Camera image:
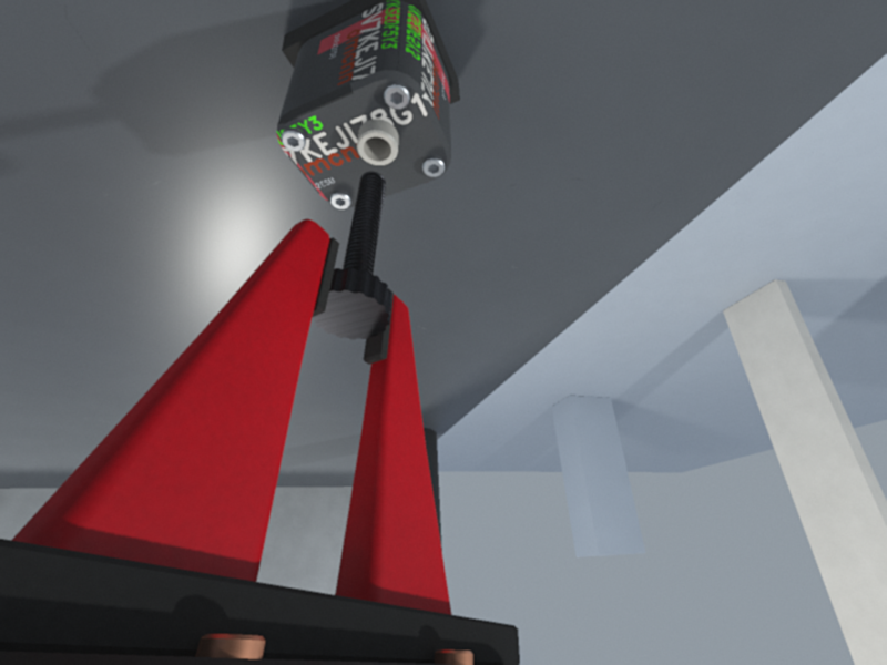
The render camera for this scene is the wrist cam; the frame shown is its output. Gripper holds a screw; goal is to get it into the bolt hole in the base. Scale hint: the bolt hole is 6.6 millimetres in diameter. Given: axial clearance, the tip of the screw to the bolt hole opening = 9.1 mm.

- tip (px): x=373, y=181
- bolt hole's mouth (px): x=377, y=149
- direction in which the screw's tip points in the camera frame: [0.02, -0.81, 0.58]
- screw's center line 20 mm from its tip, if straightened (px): x=366, y=247
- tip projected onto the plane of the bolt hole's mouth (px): x=375, y=156
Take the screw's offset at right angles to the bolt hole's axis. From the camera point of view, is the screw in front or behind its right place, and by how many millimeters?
Behind, 1.9 mm
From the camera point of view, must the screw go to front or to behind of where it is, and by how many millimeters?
To front, 1.9 mm
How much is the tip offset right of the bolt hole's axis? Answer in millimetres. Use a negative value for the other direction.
-0.2
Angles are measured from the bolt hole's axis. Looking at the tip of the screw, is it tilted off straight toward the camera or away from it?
Away
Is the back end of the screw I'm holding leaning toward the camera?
Yes.
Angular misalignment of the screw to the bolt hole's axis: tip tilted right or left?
right
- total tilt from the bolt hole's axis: 4°
